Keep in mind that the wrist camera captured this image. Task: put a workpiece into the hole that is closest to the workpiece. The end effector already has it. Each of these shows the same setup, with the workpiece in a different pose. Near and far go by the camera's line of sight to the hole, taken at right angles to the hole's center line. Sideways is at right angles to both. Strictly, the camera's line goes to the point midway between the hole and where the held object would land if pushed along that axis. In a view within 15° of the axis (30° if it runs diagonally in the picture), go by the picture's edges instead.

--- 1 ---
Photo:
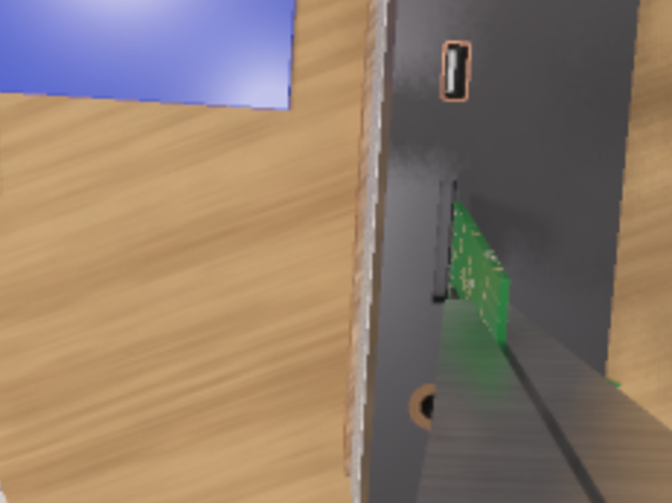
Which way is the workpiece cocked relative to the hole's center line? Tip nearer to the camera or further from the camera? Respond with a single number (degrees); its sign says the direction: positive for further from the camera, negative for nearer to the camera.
0
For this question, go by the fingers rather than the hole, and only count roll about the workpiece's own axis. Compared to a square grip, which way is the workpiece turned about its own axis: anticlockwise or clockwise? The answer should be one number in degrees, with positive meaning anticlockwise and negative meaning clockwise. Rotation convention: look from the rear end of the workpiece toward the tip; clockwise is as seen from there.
0
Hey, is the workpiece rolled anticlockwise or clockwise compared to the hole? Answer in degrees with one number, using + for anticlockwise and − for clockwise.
0
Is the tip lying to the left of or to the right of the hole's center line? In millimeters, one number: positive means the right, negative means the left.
0.0
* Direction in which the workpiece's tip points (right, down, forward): [-0.02, -0.12, 0.99]

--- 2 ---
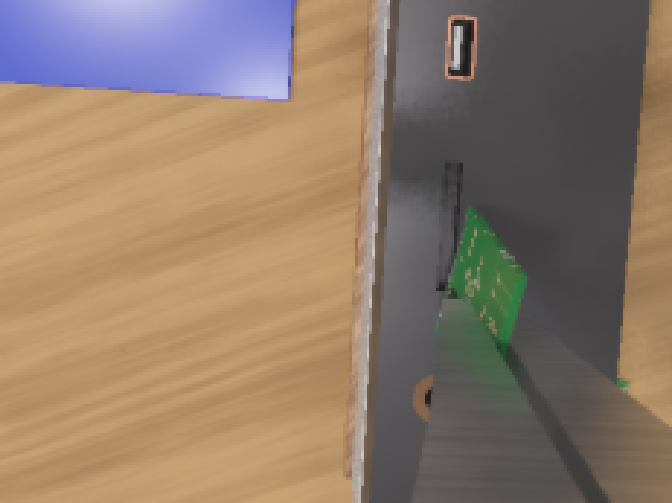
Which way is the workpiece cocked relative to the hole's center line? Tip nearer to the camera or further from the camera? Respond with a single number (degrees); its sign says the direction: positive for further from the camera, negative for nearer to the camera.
+1
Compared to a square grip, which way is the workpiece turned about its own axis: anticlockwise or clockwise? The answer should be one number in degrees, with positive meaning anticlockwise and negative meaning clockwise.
-11
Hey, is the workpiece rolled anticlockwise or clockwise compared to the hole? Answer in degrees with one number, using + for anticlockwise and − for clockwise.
-11
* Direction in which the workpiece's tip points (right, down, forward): [-0.01, -0.09, 1.00]

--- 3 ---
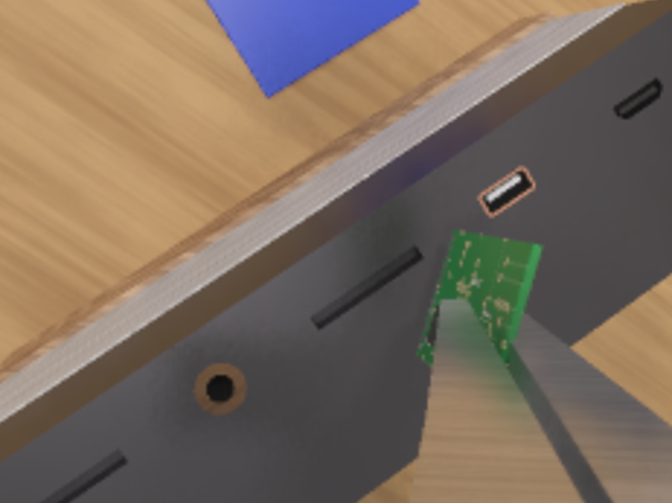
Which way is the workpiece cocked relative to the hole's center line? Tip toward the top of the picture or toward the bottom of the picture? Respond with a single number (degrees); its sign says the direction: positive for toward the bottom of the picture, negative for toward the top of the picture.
+6
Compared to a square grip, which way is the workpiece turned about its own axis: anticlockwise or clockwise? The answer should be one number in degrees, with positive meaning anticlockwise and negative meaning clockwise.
-15
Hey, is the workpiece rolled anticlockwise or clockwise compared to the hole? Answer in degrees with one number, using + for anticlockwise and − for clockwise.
+39
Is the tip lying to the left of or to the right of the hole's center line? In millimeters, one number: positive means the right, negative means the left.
+11.9
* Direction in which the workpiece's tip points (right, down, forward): [-0.12, 0.08, 0.99]

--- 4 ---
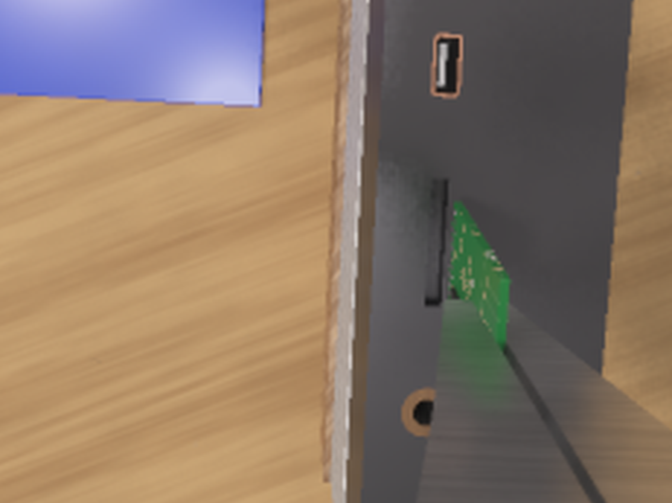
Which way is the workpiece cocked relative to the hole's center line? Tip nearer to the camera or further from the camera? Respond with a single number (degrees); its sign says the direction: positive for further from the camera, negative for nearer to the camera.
+2
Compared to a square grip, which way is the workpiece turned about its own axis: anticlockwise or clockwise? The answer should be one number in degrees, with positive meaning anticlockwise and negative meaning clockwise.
0
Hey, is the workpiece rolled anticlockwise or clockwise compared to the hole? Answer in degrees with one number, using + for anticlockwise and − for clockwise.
0
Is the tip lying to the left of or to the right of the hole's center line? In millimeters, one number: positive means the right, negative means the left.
+0.8
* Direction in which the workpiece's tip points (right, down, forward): [-0.02, -0.12, 0.99]

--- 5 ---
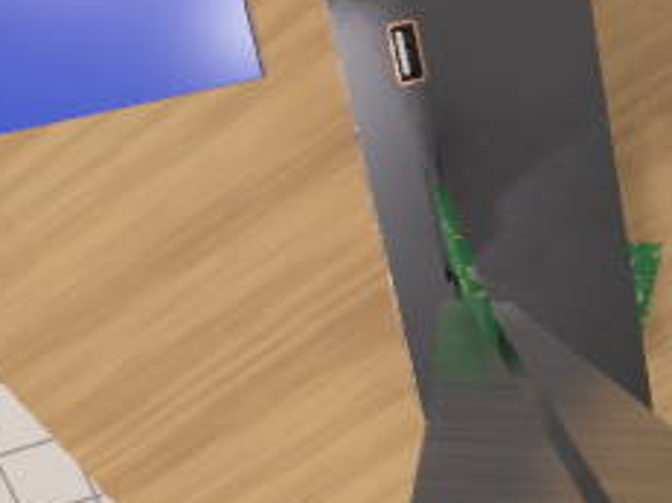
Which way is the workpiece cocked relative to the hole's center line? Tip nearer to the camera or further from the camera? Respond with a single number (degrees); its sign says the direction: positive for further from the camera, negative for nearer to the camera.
0
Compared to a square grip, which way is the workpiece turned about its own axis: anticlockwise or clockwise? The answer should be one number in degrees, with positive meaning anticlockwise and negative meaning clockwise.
+16
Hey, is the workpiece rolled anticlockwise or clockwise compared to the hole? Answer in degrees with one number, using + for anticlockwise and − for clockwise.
0
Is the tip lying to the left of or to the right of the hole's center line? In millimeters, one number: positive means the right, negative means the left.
-0.1
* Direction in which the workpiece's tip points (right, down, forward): [-0.04, -0.27, 0.96]

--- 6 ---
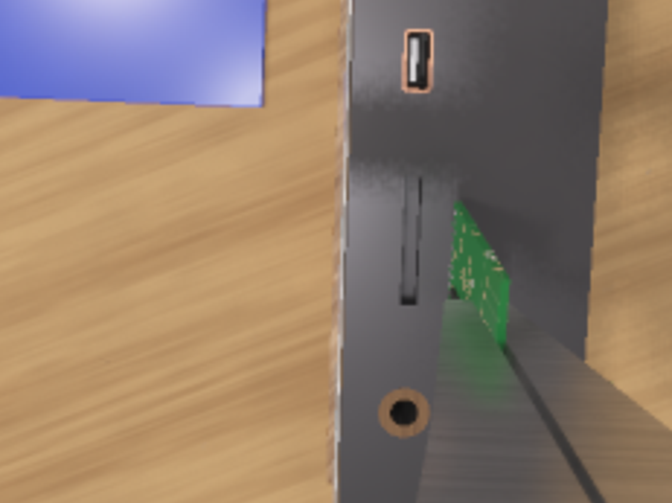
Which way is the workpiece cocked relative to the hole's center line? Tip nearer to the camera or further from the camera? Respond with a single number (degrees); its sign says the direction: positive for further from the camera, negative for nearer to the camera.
0
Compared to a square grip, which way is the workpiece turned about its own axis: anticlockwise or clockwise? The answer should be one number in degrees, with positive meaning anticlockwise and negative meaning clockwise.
0
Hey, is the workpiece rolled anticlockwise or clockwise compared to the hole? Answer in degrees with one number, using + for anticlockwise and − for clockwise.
-1
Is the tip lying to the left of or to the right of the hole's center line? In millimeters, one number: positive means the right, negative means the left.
+7.1
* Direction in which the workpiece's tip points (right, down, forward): [-0.02, -0.12, 0.99]

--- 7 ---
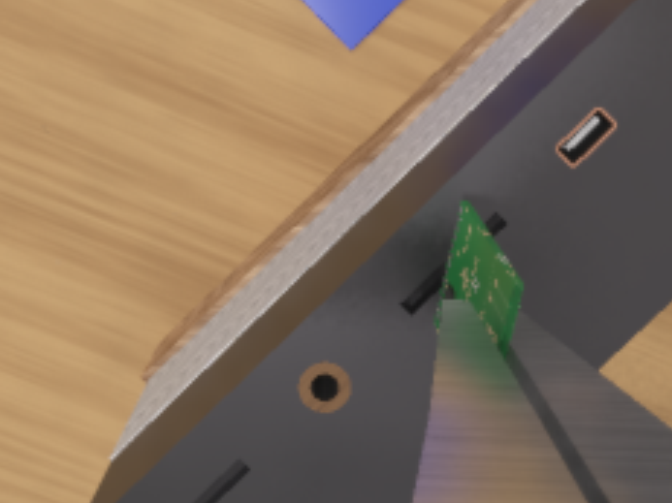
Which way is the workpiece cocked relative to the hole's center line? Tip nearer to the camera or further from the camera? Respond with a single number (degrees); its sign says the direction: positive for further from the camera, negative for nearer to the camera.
-1
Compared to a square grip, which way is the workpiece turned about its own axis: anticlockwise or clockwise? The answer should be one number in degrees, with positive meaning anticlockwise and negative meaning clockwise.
-8
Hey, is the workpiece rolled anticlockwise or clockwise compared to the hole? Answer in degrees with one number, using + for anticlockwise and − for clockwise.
+34
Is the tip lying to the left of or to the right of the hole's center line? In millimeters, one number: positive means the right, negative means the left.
-0.3
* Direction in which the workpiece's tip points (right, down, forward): [-0.03, -0.14, 0.99]
